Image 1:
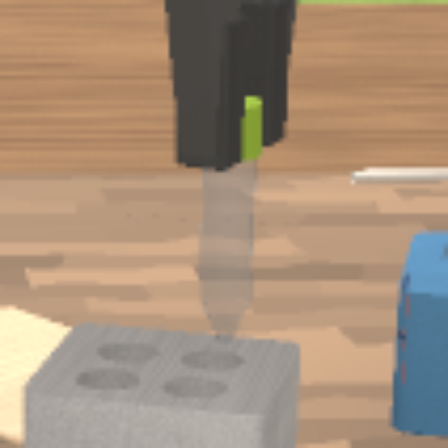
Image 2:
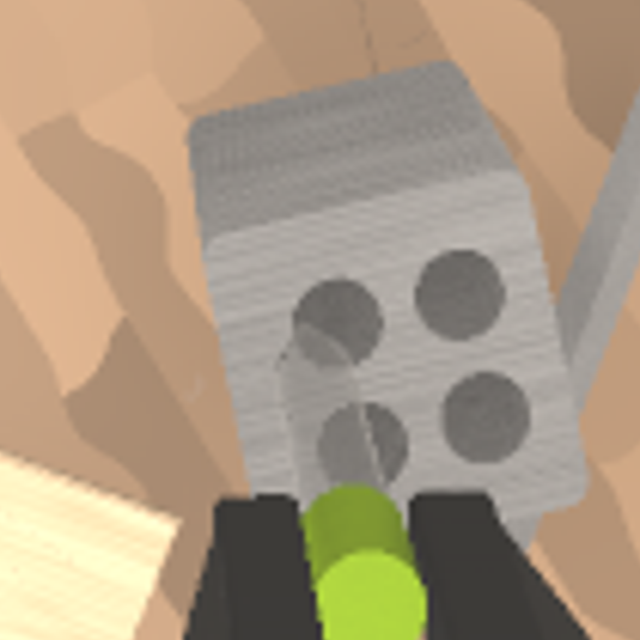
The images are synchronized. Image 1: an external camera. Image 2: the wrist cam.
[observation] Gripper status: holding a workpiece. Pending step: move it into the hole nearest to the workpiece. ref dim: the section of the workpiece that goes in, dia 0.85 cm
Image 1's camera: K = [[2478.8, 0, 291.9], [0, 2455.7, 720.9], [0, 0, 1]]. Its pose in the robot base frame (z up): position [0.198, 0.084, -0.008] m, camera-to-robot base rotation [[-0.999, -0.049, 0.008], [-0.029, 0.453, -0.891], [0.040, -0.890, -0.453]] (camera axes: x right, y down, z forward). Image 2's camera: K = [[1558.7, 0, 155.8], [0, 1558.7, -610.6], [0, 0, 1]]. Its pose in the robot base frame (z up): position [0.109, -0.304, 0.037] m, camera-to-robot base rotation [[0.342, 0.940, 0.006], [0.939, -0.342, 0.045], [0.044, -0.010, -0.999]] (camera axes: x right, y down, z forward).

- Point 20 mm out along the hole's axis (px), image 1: (216, 244)
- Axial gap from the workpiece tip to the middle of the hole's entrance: 2 mm
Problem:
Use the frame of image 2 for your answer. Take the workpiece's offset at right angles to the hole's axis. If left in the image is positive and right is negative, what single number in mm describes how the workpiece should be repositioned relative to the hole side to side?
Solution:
-4 mm
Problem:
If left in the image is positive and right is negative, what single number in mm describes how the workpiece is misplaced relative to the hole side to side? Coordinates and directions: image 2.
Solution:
+4 mm
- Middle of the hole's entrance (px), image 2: (337, 324)
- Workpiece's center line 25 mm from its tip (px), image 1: (228, 196)
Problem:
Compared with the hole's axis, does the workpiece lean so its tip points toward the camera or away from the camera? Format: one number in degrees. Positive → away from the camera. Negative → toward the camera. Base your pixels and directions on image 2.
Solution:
0.0
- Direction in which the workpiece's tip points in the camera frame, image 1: [-0.04, 0.89, 0.45]
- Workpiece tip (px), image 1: (224, 342)
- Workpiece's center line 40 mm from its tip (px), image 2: (367, 604)
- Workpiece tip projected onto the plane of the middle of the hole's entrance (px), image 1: (223, 353)
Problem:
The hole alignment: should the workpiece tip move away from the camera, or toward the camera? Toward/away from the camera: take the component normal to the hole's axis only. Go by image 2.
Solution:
Away
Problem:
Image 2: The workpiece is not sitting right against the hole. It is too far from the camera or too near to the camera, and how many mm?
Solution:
Too near to the camera, by 1 mm.
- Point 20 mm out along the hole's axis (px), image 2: (368, 439)
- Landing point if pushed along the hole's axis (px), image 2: (301, 323)
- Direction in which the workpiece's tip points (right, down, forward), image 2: [-0.04, 0.01, 1.00]
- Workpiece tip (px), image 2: (304, 333)
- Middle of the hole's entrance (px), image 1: (212, 360)
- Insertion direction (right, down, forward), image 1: [-0.04, 0.89, 0.45]
